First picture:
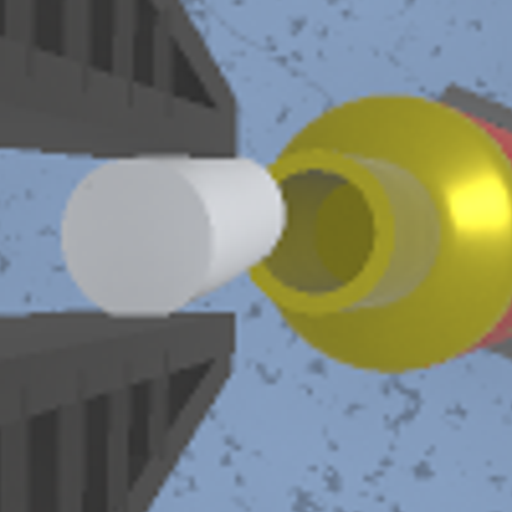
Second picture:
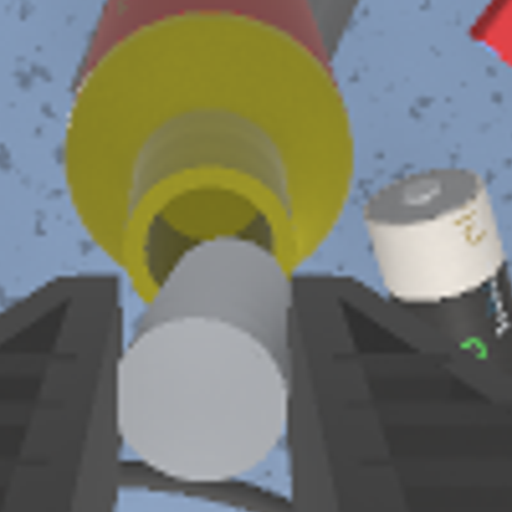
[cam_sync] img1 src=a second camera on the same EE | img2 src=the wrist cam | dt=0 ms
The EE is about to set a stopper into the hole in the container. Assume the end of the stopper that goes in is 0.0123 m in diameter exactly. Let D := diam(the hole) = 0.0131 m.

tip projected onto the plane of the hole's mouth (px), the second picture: (226, 225)
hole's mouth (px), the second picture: (209, 249)
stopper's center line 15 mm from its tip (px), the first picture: (170, 229)
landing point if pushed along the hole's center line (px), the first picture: (291, 215)
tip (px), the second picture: (229, 296)
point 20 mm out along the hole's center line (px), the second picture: (210, 323)
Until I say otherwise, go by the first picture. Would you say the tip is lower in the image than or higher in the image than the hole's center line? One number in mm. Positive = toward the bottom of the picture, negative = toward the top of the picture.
-1.6
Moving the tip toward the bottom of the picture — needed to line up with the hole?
yes
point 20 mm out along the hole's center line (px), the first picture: (256, 230)
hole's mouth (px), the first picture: (314, 231)
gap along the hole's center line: 20.2 mm
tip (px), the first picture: (229, 212)
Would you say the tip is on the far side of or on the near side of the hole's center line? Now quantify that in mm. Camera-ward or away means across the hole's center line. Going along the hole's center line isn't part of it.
2.6 mm to the far side
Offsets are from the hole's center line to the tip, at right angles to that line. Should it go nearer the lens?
Yes
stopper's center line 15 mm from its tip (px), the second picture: (210, 361)
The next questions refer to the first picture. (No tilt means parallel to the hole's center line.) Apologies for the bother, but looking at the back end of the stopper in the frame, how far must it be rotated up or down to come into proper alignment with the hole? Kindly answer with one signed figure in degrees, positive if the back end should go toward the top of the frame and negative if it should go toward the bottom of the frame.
+7°
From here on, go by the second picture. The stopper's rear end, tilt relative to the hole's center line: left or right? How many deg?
7° left
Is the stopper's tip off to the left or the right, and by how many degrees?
The right, 7°
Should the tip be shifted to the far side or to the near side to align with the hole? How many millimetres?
2.5 mm to the far side
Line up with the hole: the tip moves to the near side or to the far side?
far side
